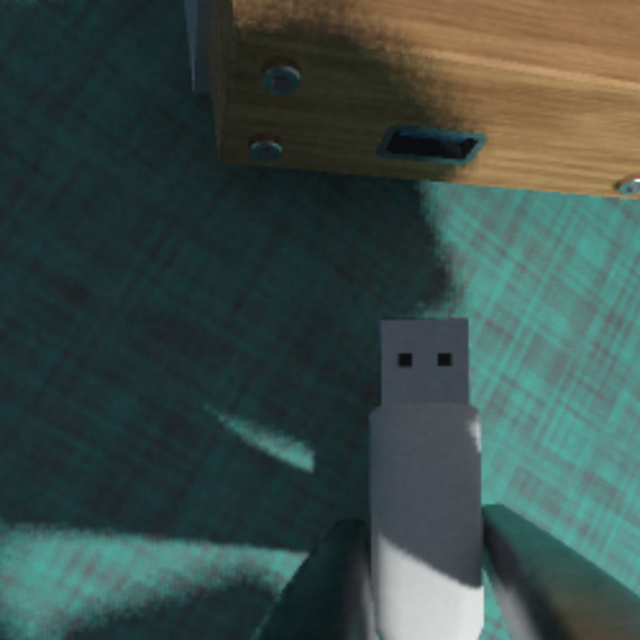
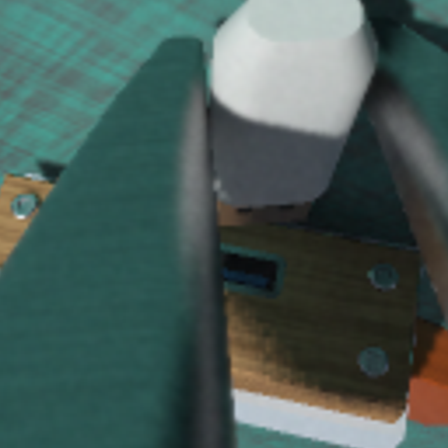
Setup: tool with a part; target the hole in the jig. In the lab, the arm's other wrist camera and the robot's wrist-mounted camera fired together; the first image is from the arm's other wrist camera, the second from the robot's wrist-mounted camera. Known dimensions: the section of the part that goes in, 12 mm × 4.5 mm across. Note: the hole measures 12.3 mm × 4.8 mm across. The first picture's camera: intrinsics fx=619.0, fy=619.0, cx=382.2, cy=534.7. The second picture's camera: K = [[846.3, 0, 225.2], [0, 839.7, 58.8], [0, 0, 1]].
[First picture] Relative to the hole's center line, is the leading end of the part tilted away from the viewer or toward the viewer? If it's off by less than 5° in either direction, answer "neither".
neither

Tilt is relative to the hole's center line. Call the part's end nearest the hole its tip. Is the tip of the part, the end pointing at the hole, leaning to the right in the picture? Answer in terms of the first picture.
Yes

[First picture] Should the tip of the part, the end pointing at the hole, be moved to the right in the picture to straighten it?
No

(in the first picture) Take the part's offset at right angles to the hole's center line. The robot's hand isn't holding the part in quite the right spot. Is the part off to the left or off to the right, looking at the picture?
It's off to the left.

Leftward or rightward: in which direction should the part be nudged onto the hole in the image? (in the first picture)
Rightward

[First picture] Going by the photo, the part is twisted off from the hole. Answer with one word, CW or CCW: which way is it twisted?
CCW

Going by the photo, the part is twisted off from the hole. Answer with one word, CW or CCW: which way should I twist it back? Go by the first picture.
CW
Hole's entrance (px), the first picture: [431, 145]
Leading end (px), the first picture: [422, 323]
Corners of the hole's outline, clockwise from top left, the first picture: [395, 129], [479, 139], [464, 160], [383, 151]
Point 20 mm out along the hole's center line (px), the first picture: [446, 291]
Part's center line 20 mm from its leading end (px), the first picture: [425, 468]
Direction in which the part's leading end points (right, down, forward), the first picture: [-0.01, -1.00, 0.02]
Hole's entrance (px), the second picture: [238, 269]
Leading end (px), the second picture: [259, 208]
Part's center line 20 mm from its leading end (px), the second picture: [274, 145]
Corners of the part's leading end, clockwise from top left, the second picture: [213, 195], [301, 189], [306, 220], [215, 227]
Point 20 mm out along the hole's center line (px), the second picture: [233, 223]
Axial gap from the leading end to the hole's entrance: 24.0 mm
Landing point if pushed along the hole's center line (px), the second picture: [261, 265]
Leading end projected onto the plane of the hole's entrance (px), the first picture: [405, 149]

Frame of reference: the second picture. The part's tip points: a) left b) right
a

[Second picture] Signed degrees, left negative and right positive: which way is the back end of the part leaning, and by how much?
+5°

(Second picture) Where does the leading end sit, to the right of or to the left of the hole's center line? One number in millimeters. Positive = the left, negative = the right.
-3.6

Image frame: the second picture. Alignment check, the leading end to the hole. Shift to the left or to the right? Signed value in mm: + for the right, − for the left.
-3.6

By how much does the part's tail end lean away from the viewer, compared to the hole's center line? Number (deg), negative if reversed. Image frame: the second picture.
-2
